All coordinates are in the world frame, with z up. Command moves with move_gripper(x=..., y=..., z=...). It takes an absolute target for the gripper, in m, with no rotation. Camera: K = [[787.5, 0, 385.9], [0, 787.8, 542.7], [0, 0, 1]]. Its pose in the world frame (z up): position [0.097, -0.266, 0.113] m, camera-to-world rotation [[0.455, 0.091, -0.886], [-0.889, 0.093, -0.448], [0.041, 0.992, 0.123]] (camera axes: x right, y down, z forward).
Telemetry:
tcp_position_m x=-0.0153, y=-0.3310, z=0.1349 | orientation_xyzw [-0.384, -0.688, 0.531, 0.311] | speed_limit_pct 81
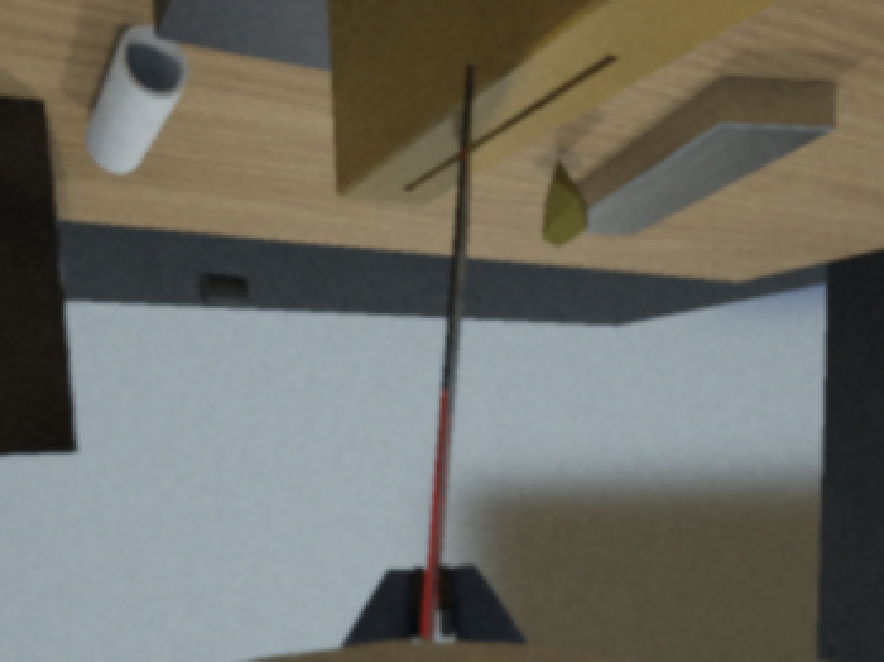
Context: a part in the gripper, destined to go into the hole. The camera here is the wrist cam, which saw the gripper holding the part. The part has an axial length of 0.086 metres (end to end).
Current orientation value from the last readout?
[-0.384, -0.688, 0.531, 0.311]
